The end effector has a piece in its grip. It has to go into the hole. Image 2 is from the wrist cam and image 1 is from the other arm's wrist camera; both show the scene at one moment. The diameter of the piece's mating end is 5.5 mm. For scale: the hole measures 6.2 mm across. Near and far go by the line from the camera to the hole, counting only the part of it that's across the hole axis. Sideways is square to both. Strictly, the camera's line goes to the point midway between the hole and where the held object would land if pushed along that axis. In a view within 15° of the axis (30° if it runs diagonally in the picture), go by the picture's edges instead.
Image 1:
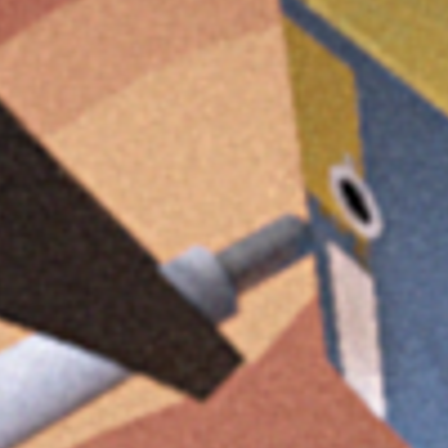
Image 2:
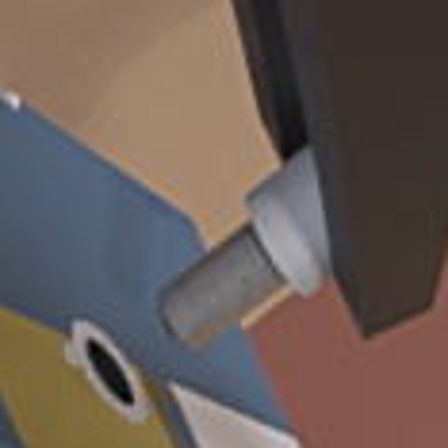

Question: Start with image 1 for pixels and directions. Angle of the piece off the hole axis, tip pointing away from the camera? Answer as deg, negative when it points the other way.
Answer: 0.1
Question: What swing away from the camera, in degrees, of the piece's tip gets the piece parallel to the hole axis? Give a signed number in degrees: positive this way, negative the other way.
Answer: -0.1
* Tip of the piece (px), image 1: [304, 230]
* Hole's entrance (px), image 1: [355, 201]
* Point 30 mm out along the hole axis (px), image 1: [110, 341]
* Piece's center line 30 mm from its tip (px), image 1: [45, 379]
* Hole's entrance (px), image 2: [110, 372]
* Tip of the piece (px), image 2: [172, 325]
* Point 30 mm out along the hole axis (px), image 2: [406, 149]
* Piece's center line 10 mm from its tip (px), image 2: [268, 253]
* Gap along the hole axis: 6.8 mm
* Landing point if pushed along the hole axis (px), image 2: [110, 372]
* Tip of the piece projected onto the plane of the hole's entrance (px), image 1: [355, 201]
